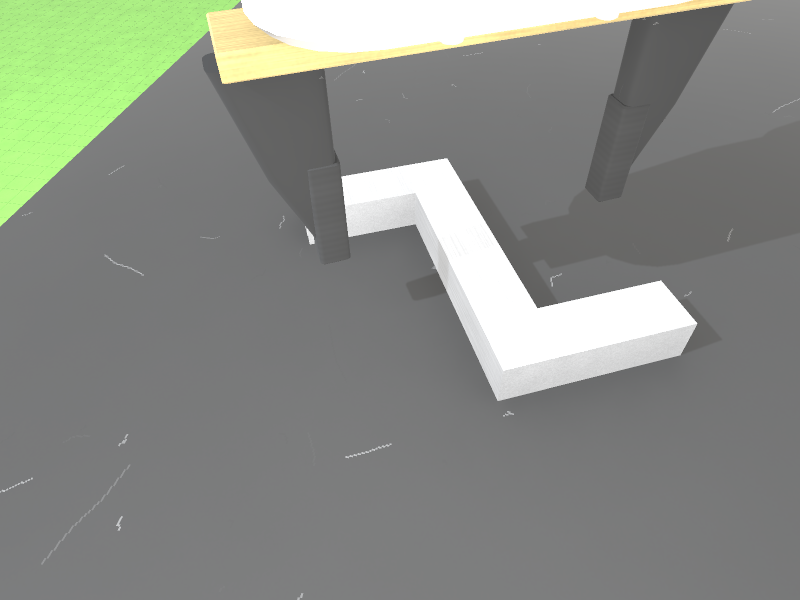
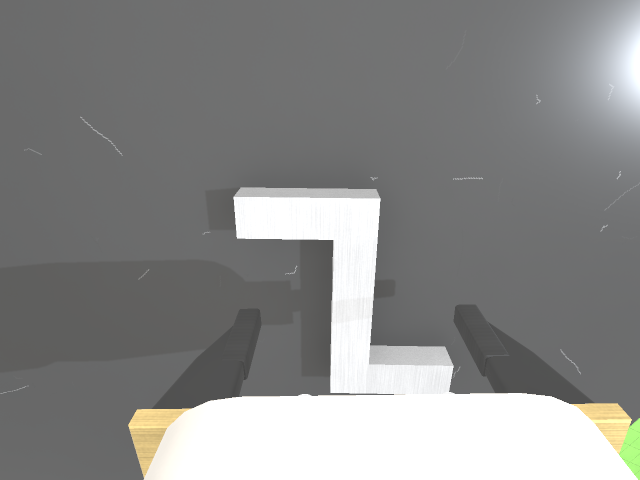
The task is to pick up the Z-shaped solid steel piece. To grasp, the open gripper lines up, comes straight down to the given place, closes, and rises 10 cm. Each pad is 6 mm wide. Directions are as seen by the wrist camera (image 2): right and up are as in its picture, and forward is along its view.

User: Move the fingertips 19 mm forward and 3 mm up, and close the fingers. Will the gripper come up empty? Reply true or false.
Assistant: false
